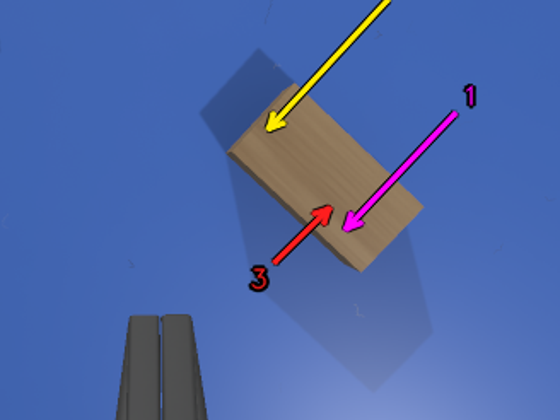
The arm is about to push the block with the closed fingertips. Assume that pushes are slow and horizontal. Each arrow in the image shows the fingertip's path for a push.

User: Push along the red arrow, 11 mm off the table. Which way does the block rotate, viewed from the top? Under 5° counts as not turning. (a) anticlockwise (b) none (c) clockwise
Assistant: a
